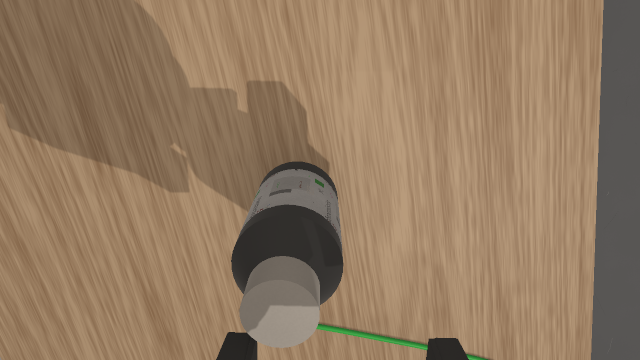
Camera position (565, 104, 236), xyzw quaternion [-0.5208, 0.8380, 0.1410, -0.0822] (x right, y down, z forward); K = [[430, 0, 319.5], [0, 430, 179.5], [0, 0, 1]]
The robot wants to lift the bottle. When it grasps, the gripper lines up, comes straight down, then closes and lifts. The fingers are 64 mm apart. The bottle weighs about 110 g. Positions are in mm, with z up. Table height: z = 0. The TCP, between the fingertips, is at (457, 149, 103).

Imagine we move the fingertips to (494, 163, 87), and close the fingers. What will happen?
It's held firmly, and lifts cleanly.

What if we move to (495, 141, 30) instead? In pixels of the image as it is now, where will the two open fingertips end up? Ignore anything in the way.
(256, 196) and (381, 199)

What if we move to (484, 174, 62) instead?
(195, 270) and (334, 273)

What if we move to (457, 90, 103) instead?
(401, 295) and (578, 300)
